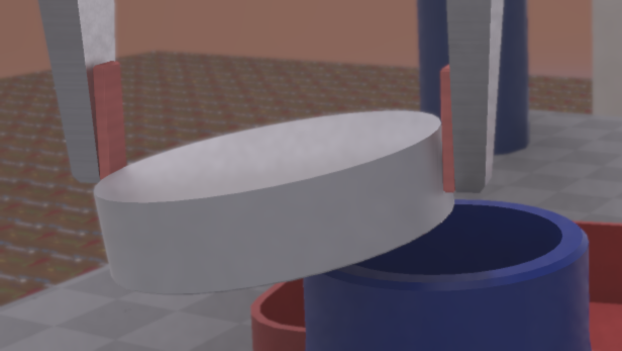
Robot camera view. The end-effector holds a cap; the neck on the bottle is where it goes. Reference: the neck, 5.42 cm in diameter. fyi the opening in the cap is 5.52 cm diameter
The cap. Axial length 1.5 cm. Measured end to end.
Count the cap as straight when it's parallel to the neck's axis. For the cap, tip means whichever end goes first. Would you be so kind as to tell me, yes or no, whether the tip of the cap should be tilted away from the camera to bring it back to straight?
Yes
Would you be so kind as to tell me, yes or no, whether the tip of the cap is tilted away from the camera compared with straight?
No
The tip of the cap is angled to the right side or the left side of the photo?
It is angled to the right side.
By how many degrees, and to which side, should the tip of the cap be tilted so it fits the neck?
8.0° to the left
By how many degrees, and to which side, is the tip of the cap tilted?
8.0° to the right
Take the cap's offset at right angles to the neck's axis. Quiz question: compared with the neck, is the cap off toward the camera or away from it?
Toward it
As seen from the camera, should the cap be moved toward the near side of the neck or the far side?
far
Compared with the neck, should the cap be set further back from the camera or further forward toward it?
Further back
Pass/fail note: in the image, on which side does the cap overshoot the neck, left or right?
Left
